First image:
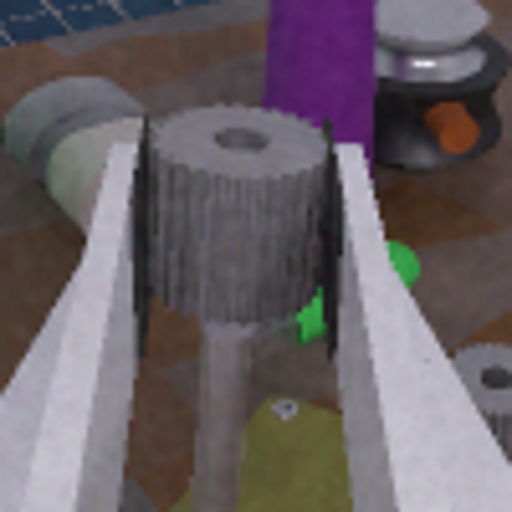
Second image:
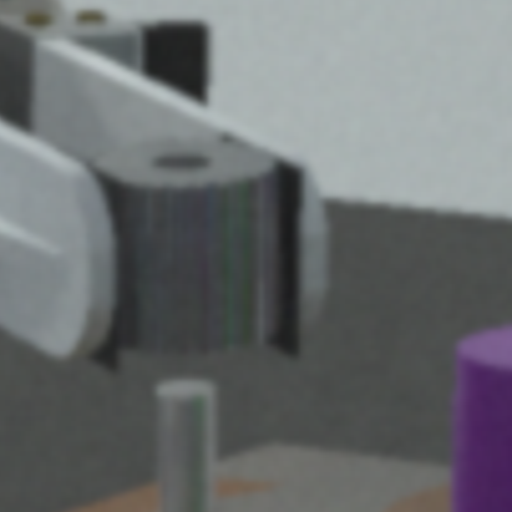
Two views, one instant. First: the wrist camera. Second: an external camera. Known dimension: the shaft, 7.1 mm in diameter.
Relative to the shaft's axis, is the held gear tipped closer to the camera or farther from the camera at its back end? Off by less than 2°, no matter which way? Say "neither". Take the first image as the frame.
neither
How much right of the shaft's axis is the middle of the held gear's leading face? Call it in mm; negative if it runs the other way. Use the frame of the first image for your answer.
0
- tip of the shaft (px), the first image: (227, 327)
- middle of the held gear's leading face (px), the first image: (231, 279)
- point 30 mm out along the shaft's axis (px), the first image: (241, 133)
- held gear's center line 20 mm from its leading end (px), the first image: (240, 147)
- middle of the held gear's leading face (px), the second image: (185, 327)
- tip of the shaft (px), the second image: (186, 388)
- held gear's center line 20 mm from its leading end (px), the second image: (182, 170)
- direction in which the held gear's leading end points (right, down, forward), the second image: [0.03, 0.91, 0.41]
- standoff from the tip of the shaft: 8 mm
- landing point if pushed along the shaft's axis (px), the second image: (186, 388)
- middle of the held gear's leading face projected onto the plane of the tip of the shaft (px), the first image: (227, 327)
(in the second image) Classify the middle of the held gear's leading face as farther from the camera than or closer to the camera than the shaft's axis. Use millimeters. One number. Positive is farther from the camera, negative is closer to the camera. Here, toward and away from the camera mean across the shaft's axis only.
0
